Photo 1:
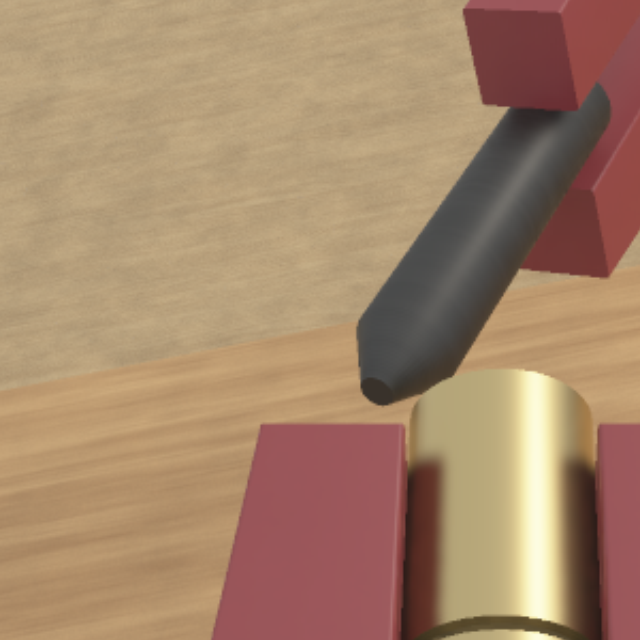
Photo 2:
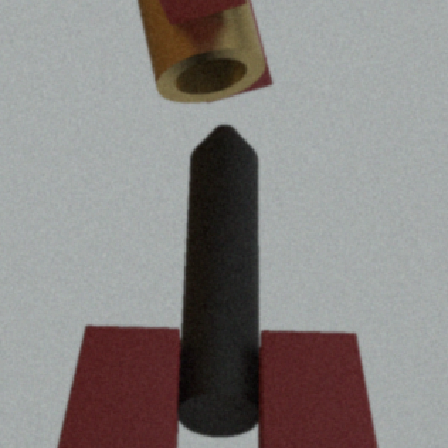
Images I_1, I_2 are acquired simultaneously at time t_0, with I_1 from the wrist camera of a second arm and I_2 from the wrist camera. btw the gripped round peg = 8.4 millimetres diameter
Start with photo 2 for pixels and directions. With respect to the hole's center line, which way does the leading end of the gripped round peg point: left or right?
right

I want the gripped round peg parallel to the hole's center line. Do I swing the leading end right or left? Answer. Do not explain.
left

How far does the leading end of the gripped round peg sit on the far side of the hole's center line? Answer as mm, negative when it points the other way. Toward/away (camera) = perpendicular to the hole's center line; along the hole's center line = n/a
9.2

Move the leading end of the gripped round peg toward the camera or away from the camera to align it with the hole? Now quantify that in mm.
9.2 mm toward

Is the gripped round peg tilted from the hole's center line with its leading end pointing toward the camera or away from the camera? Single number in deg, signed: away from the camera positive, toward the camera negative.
22.0
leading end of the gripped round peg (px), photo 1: (376, 391)
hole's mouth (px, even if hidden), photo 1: (501, 424)
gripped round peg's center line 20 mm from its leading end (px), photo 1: (482, 232)
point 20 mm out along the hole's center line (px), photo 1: (501, 216)
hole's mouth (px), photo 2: (211, 77)
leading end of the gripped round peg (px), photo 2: (224, 131)
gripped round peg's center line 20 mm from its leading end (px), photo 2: (222, 258)
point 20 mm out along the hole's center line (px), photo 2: (248, 233)
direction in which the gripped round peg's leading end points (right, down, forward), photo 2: [0.04, -0.71, 0.70]
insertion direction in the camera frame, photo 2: [-0.20, -0.89, 0.41]
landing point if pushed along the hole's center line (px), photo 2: (219, 108)
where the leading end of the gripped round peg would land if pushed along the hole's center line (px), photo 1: (374, 429)
